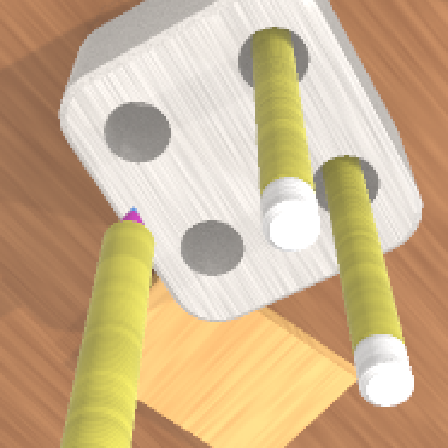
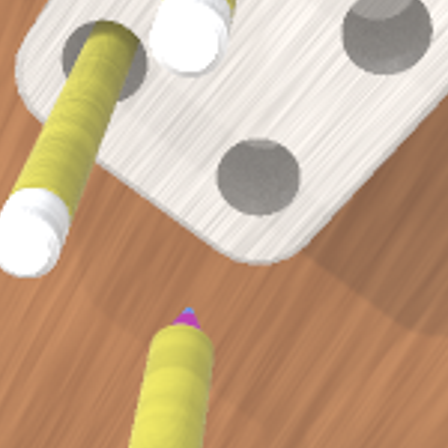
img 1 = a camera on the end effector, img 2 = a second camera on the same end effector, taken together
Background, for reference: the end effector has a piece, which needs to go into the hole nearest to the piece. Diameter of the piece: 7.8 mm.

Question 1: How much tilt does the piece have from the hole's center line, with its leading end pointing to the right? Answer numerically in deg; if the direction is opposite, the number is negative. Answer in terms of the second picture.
0
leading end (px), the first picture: (134, 209)
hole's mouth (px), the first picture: (137, 132)
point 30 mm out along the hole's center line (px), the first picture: (124, 204)
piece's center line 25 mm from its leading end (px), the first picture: (120, 296)
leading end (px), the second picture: (189, 310)
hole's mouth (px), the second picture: (258, 177)
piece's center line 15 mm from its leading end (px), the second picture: (178, 371)
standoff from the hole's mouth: 43.8 mm
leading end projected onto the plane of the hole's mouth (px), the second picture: (212, 175)
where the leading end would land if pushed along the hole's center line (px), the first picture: (151, 101)

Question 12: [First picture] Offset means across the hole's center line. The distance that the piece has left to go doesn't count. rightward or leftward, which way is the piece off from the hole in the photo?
rightward

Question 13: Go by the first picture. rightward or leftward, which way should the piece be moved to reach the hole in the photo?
leftward
